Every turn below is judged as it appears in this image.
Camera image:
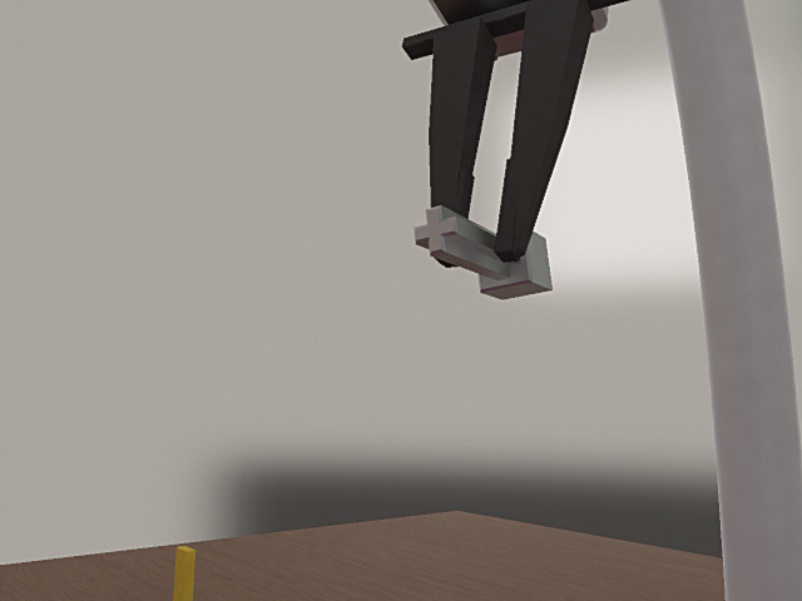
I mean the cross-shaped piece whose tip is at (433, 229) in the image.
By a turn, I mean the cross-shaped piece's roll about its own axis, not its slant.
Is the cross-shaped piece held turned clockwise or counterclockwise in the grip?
Counterclockwise
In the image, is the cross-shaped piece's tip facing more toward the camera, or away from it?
Toward
